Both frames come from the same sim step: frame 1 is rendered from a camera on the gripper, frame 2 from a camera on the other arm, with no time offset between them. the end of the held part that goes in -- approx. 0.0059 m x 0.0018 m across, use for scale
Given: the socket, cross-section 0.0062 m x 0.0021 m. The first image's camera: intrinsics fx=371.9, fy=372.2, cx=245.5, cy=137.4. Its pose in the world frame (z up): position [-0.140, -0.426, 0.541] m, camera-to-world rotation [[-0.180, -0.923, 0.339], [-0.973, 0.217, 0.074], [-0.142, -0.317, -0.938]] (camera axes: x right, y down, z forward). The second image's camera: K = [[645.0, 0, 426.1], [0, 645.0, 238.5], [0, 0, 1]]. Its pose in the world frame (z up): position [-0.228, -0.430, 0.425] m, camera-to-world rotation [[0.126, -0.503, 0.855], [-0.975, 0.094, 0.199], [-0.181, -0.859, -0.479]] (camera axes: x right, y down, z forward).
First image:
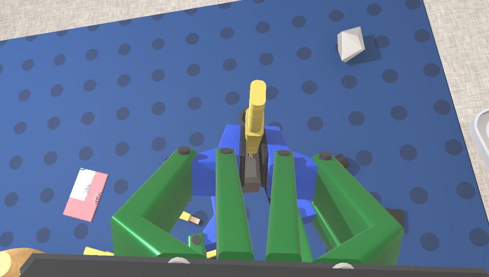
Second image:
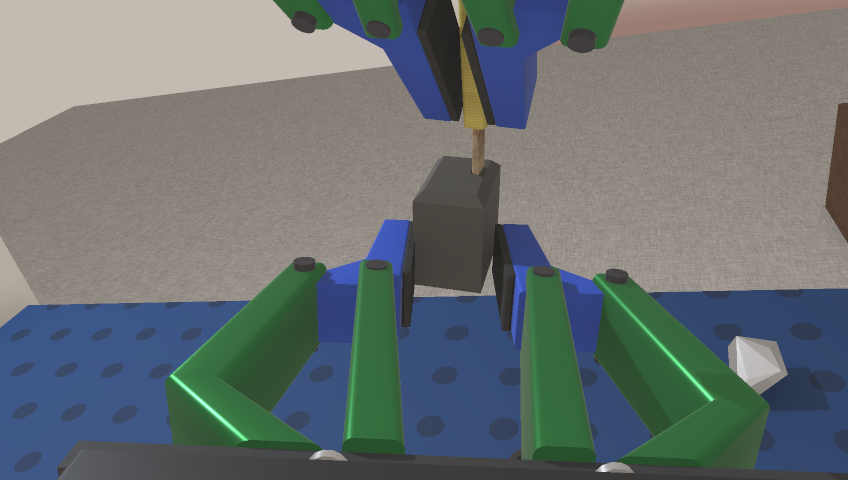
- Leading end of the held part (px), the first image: [251, 152]
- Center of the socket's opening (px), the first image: [250, 151]
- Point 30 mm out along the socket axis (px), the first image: [252, 129]
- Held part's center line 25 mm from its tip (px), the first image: [252, 136]
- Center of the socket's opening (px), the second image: [476, 170]
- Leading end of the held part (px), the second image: [477, 170]
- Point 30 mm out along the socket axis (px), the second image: [480, 46]
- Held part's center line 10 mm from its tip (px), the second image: [478, 131]
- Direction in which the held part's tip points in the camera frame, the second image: [0.03, 0.85, 0.53]
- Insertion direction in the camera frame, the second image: [0.01, 0.86, 0.51]
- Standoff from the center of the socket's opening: 0.2 mm
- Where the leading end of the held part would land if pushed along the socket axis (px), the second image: [477, 171]
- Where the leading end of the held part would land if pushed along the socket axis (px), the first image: [251, 152]
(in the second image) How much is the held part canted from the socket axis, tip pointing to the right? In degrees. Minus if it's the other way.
1
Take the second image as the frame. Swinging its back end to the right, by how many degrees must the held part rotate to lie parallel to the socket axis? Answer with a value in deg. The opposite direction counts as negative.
1
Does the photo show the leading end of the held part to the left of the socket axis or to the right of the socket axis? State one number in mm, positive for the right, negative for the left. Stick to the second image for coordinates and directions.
0.3
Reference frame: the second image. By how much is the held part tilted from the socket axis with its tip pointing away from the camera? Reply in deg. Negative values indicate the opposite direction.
2
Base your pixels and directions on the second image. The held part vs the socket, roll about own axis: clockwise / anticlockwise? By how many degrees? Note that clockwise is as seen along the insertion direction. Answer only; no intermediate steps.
5 degrees clockwise
